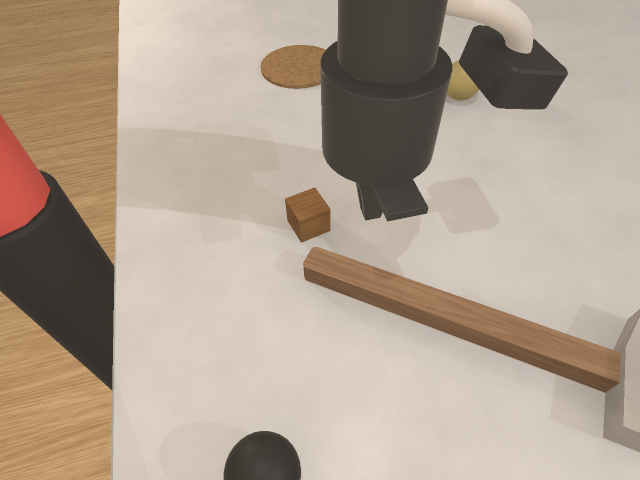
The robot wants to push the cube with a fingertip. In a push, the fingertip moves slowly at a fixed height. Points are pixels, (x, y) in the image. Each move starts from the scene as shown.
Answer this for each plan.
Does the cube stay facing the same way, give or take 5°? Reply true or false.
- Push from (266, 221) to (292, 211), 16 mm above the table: false
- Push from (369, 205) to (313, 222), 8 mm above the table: false
